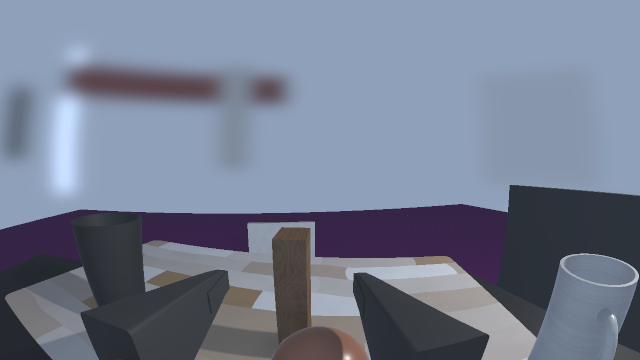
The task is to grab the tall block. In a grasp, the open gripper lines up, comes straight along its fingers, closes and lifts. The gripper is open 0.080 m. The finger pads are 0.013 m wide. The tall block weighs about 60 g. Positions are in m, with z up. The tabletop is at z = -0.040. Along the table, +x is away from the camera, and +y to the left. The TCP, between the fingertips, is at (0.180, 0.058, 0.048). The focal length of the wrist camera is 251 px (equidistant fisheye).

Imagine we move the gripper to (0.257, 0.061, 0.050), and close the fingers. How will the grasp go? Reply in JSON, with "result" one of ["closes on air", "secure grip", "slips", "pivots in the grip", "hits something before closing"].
{"result": "secure grip"}

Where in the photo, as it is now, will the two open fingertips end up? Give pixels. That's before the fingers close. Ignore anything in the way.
(253, 243) and (339, 244)
